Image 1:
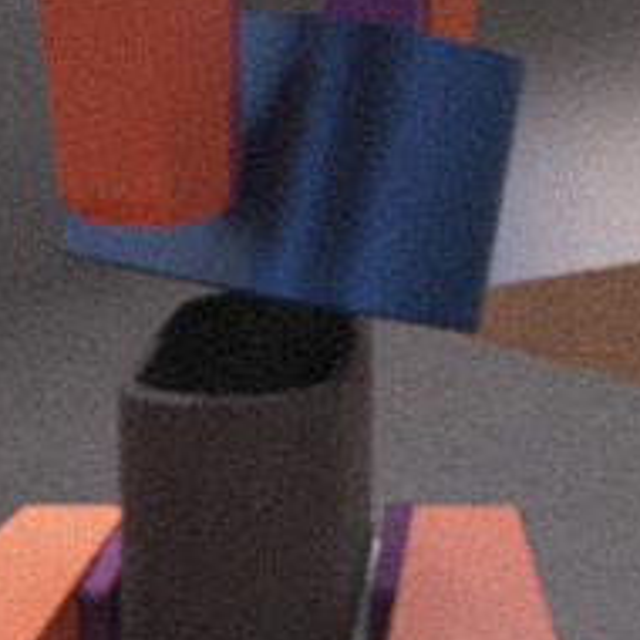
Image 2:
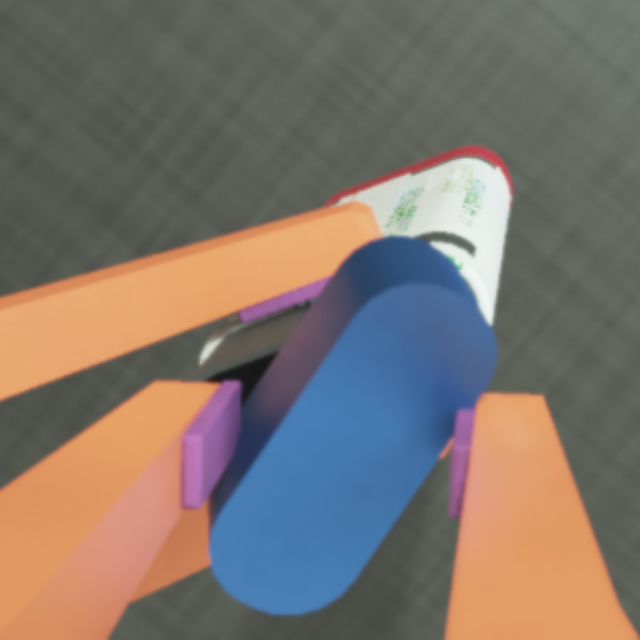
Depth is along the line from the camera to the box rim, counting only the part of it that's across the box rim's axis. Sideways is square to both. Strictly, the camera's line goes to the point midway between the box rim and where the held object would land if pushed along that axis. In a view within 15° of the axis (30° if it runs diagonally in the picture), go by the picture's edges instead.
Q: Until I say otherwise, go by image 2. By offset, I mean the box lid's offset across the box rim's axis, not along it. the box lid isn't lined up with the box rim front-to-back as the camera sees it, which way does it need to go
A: back, away from the camera
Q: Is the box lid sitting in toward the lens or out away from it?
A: in
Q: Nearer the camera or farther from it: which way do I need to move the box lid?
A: Farther from it.
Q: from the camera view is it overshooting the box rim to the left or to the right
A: to the right
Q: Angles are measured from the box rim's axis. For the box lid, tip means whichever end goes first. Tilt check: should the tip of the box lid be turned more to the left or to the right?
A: right
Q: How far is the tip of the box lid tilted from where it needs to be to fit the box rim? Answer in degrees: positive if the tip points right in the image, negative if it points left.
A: -15°
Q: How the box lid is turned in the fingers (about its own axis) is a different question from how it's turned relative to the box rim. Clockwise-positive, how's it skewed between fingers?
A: +33°
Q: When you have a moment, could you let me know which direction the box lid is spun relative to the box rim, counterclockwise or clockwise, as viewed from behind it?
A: Counterclockwise
